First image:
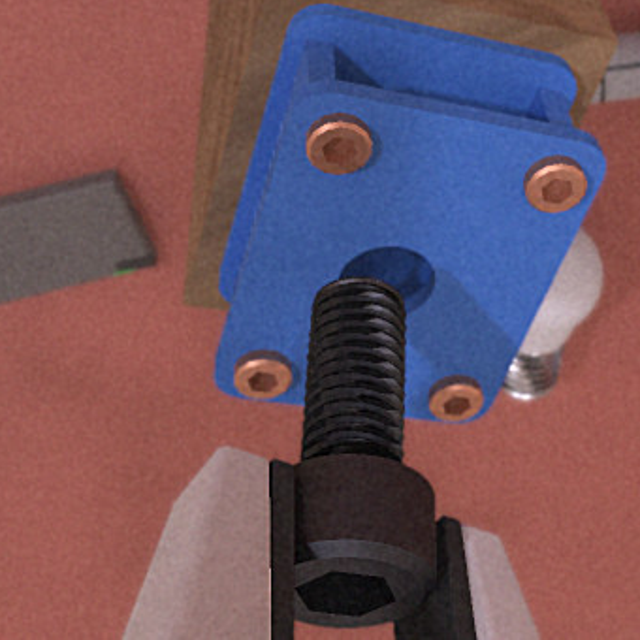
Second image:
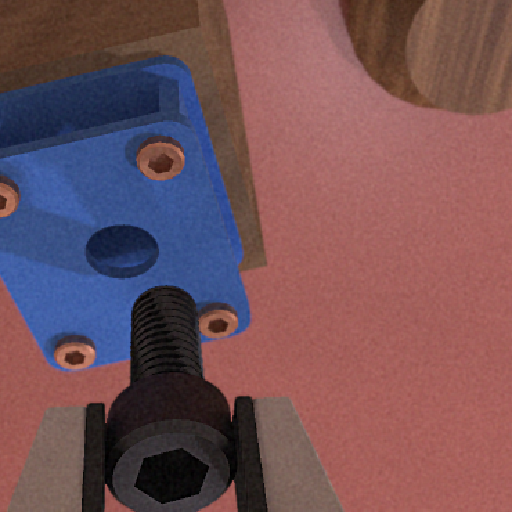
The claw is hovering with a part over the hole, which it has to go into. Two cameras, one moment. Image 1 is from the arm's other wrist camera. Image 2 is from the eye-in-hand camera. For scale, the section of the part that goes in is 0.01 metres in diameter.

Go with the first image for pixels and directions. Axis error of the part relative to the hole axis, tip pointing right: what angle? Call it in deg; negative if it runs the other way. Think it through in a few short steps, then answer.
Tip at [359, 303]
30 mm back along its center line: [346, 581]
If it were straight, that would be at [380, 554]
The difference has a component of 37.5 px left
At about 11.86 px/mm, that's 37.5 / 11.86 = 3.2 mm
Its rear end leans asin(3.2 / 30) = 6° that way, so its tip points right
Answer: 6
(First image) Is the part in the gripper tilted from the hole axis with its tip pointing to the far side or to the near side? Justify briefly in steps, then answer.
If it were straight, the part would be seen about 44° from end-on
It's seen about 52° from end-on
Its rear end leans 52 - 44 = 8° to the far side, so its tip points to the near side
Answer: Near side
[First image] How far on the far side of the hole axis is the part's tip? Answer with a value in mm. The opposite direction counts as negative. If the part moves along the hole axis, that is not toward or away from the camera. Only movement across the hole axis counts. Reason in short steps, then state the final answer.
The first image: tip at [359, 303], hole at [386, 283]
The second image: tip at [164, 311], hole at [122, 252]
Let g be the gap along the axis, d the offset away from the first image's camera, and s the offset to the right in the first image
s ≈ -3.2 mm
In the first image it looks 1.7 mm out along the axis: 0.69 g + 0.73 d + 0.01 s = 1.7
In the second image it looks 8.6 mm out along the axis: 0.68 g - 0.57 d + 0.46 s = 8.6
Solving: g = 9.4 mm, d = -6.5 mm
Answer: -6.5
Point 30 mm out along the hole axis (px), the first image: [411, 502]
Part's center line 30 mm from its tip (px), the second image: [171, 468]
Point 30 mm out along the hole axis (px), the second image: [116, 416]
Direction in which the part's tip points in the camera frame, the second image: [-0.13, -0.44, 0.89]
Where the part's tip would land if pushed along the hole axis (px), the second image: [163, 266]
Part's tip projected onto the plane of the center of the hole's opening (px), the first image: [354, 244]
